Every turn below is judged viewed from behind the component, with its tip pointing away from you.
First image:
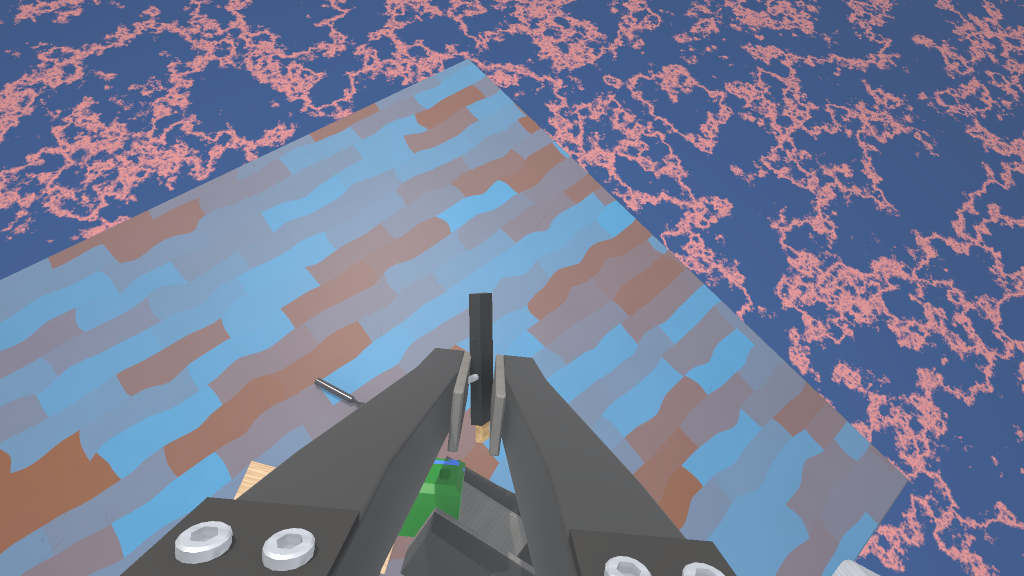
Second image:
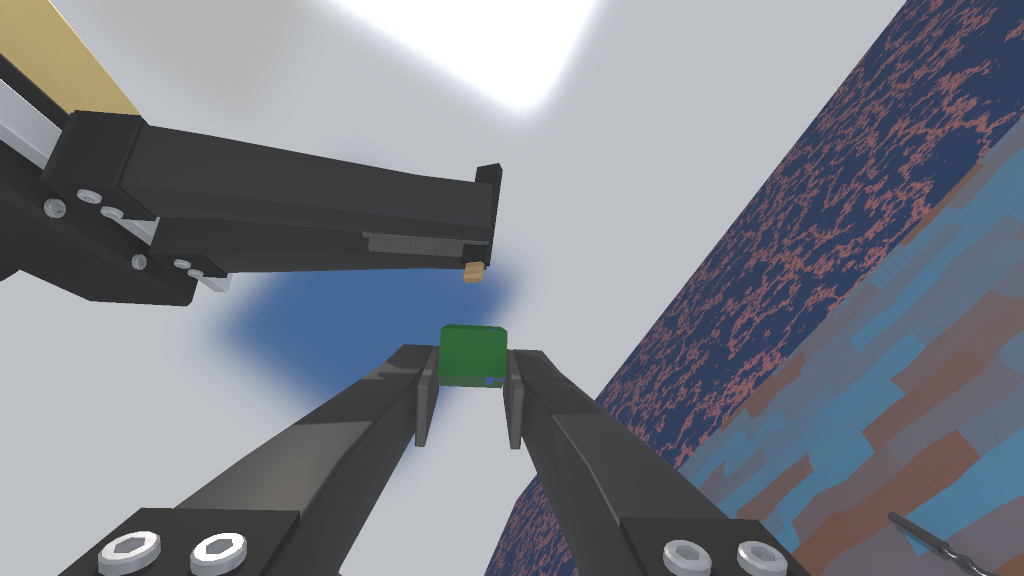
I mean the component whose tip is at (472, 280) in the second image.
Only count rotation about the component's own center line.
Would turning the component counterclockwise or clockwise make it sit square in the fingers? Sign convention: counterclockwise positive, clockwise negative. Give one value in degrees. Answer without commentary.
+25.8
